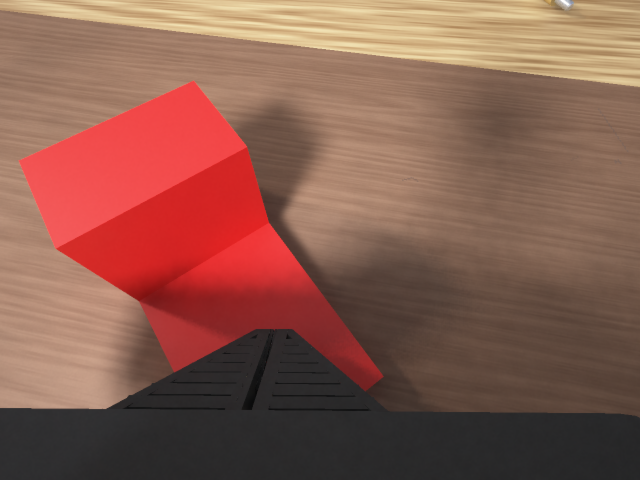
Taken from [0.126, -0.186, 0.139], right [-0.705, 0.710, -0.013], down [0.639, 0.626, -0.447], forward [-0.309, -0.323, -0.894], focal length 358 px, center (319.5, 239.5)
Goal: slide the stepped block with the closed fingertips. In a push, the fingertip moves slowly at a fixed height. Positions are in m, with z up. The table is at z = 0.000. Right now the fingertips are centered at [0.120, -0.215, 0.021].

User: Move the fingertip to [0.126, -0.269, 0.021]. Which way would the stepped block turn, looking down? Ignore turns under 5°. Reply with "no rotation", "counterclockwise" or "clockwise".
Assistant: clockwise

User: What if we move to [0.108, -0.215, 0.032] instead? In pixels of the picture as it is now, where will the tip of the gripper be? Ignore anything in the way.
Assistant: [300, 298]
